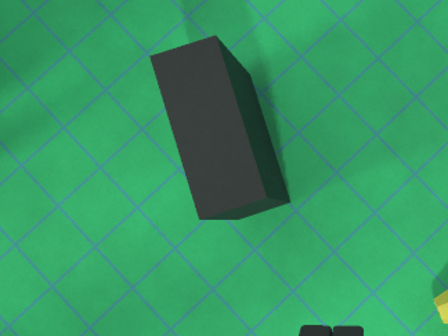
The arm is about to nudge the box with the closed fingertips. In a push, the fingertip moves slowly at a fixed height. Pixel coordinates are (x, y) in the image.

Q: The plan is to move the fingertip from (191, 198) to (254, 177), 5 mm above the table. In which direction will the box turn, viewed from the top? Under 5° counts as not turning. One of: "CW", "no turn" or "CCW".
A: CCW

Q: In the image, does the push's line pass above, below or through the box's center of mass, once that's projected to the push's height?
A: Below it

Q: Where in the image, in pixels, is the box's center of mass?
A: (228, 137)

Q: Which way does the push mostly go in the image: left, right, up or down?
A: right
